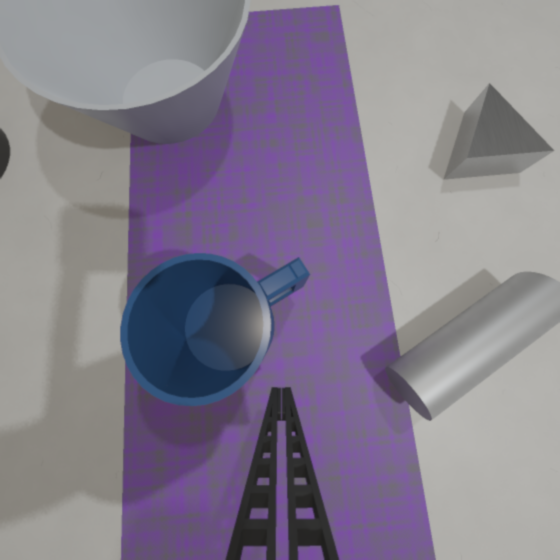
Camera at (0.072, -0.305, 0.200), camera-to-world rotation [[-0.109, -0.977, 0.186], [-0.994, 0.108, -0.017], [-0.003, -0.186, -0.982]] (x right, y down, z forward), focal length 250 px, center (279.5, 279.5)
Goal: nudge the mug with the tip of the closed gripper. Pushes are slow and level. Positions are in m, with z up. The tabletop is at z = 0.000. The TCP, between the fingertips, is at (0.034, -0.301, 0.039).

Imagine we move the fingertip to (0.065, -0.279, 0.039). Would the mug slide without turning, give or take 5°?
Yes.
